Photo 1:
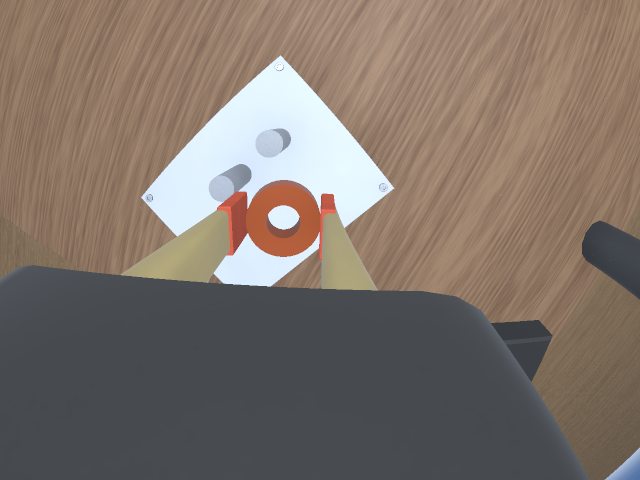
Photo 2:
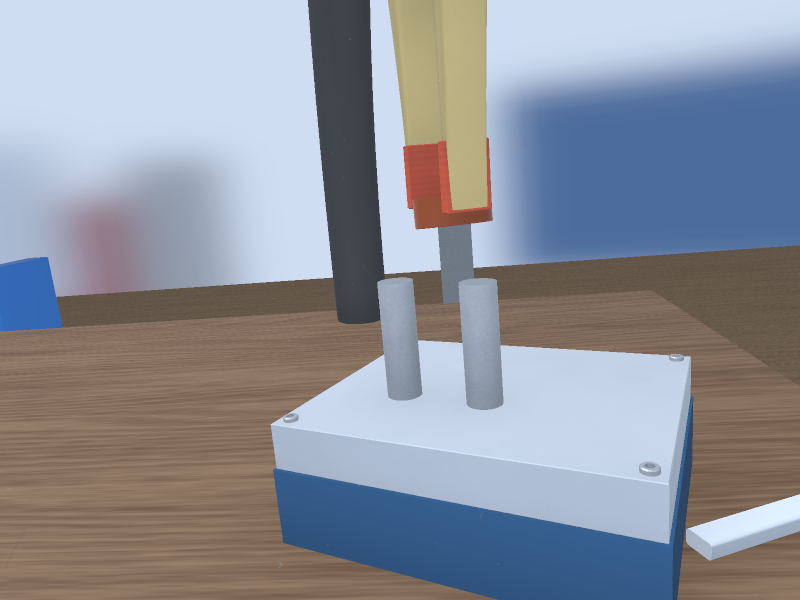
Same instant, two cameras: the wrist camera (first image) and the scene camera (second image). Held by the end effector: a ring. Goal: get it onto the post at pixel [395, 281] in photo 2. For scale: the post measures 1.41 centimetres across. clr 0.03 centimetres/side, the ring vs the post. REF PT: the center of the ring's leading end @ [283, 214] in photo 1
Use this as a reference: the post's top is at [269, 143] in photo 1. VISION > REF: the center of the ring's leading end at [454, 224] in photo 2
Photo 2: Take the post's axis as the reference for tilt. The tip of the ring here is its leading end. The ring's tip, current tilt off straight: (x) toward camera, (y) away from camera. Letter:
x
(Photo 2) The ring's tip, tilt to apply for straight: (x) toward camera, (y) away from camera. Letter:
y
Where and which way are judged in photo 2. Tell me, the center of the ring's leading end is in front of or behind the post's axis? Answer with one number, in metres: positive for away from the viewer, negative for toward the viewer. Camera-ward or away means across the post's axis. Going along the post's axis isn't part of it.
0.020
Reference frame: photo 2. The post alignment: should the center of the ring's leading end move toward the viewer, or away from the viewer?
toward
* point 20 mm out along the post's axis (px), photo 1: [262, 146]
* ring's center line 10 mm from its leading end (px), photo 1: [283, 220]
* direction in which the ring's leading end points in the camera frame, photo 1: [-0.08, -0.35, 0.93]
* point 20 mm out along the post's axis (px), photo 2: [390, 230]
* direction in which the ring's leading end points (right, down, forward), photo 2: [0.11, 0.99, 0.13]
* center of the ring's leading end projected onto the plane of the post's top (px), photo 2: [456, 267]
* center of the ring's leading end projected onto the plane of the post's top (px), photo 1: [287, 204]
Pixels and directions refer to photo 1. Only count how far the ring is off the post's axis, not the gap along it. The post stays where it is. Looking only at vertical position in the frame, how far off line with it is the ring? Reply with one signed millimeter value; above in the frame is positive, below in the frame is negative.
-32 mm
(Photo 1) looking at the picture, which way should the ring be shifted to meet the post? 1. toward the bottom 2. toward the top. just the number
2
